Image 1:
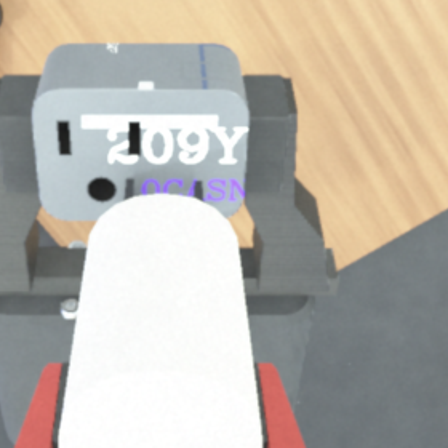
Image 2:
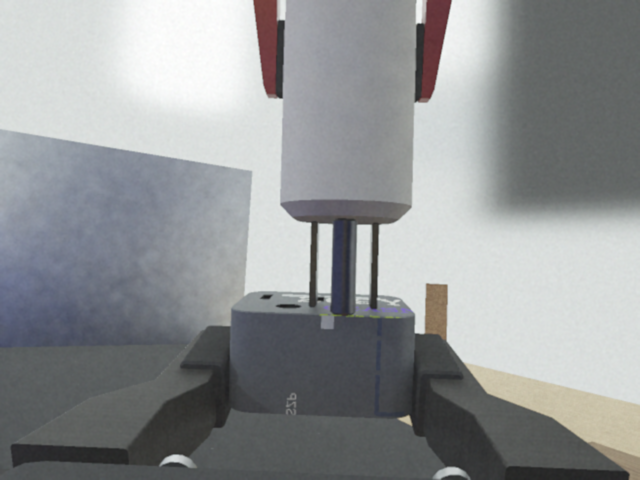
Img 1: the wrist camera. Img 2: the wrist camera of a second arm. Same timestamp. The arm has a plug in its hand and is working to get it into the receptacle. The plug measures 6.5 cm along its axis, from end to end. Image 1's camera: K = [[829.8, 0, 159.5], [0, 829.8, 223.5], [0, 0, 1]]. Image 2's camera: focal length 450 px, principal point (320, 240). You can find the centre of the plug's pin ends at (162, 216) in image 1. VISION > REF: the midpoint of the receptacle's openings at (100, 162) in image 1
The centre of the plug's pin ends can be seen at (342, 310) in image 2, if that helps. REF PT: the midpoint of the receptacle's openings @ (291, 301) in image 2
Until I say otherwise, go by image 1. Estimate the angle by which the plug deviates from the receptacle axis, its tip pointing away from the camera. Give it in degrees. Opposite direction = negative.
3

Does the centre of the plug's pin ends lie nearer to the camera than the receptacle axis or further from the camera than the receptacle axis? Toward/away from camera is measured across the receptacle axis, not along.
further

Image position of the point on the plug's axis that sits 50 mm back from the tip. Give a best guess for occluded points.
(160, 401)

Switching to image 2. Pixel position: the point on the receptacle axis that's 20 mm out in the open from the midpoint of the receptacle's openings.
(293, 213)

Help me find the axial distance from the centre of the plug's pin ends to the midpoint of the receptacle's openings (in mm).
0.6 mm

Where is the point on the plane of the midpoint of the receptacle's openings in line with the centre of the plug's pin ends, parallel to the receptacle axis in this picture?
(342, 313)

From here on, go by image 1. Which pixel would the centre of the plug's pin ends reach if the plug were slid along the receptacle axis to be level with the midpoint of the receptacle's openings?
(162, 214)

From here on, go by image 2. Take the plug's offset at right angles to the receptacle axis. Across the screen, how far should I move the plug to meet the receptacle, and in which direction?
11.2 mm to the left

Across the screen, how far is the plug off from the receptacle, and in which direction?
11.2 mm to the right
